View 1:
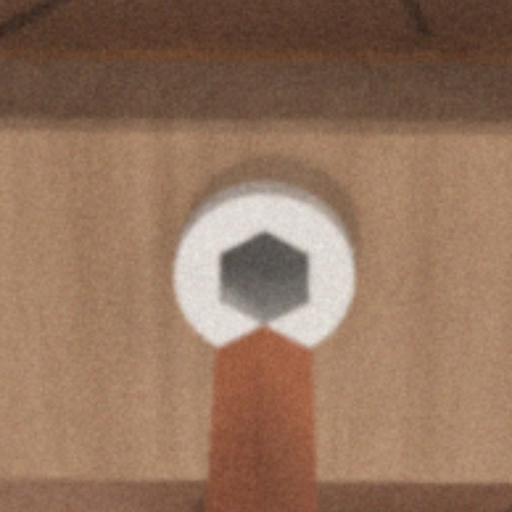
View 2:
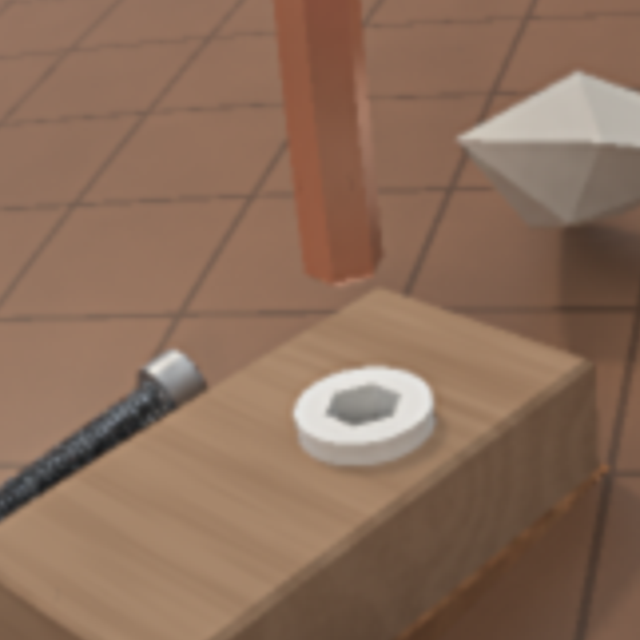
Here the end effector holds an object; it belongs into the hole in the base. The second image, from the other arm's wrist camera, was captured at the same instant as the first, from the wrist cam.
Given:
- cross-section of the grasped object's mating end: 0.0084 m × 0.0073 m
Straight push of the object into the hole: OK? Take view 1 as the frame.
Yes. It's lined up and straight, so slide it straight in.
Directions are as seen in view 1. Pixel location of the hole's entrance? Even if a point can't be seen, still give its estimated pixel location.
[264, 278]
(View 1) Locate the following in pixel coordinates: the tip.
[263, 370]
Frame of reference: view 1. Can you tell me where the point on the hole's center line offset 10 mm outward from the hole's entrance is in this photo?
[264, 332]
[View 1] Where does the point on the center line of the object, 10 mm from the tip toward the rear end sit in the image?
[262, 434]
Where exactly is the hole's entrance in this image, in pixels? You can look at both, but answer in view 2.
[363, 404]
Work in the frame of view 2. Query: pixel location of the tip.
[344, 269]
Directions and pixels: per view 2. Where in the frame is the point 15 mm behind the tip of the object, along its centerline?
[329, 132]
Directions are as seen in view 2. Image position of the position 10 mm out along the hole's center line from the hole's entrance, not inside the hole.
[352, 323]
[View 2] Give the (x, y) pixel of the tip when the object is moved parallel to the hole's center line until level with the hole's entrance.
[362, 403]
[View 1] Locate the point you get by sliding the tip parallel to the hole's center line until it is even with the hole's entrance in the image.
[264, 280]
